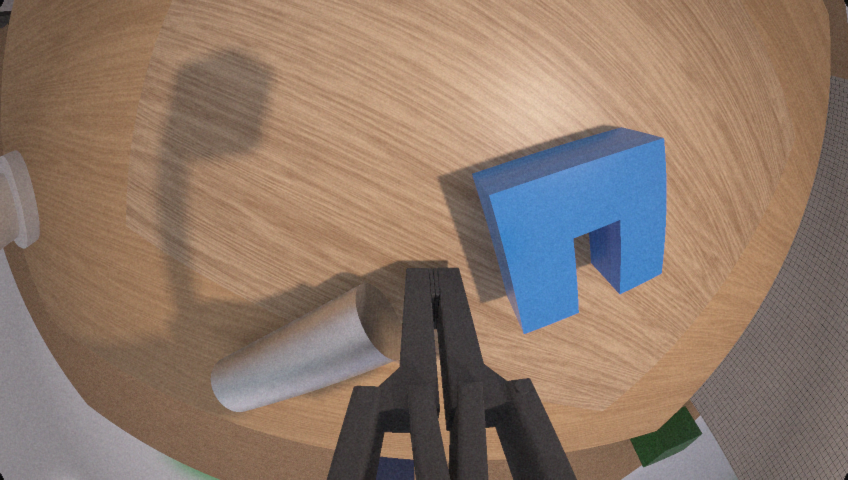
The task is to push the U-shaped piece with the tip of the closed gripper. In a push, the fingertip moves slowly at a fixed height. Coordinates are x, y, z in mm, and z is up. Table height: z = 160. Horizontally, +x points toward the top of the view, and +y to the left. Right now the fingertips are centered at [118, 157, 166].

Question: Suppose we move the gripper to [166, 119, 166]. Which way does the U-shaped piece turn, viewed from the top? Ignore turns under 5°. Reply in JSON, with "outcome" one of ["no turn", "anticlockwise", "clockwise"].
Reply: {"outcome": "clockwise"}

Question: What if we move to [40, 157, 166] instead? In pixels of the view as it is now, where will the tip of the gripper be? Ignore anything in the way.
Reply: [429, 392]

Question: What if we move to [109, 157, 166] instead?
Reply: [431, 303]
